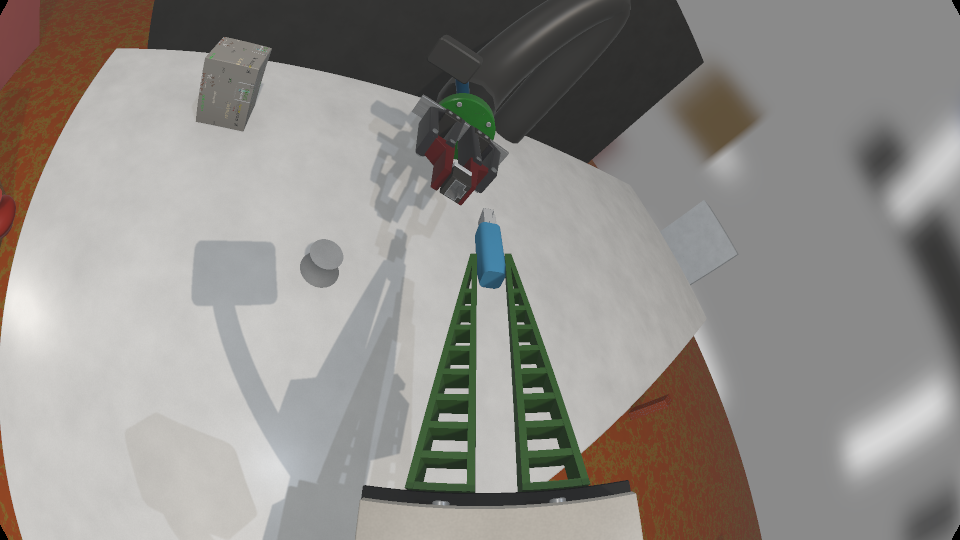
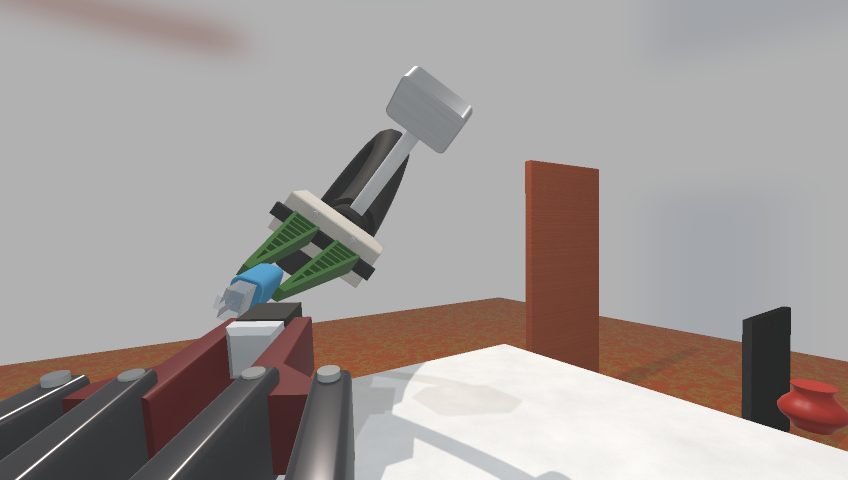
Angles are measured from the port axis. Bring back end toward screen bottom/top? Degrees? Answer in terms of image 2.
Toward screen top, 3°
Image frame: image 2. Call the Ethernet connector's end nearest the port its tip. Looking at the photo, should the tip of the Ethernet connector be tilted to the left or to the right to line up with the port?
To the left.
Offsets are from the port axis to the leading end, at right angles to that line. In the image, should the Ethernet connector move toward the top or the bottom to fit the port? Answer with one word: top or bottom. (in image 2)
bottom
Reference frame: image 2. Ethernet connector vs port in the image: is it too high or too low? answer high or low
high
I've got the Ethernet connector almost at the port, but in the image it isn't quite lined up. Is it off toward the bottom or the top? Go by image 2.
top
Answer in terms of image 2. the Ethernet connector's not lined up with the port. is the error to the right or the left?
to the left
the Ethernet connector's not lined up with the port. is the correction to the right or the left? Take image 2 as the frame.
to the right
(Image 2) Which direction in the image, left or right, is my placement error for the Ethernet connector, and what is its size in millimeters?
Left, 22.2 mm
